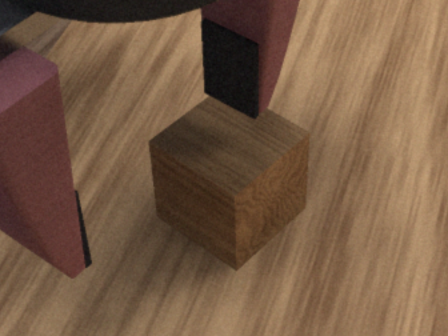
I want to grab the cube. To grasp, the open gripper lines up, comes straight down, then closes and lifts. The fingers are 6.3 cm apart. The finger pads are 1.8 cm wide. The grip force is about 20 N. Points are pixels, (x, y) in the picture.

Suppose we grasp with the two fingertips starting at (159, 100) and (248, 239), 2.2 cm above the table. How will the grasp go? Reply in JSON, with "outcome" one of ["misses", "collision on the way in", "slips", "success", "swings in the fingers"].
{"outcome": "success"}
